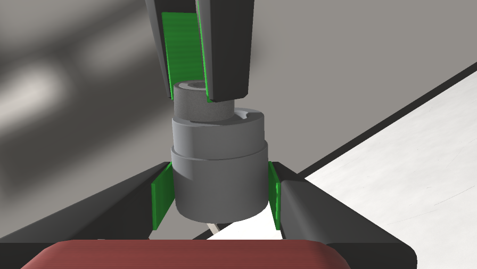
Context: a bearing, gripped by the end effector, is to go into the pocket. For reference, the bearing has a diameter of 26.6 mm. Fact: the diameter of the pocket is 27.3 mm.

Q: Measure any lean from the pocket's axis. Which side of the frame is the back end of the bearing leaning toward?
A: Right
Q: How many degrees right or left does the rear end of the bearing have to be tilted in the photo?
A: 3° left.
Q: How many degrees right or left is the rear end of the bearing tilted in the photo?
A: 3° right.
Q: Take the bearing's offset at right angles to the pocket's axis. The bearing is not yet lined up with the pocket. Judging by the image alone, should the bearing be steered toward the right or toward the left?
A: Toward the right
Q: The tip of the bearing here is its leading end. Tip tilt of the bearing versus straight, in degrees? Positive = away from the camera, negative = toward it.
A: +5°
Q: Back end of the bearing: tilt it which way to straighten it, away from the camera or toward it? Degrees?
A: Away from the camera, 5°
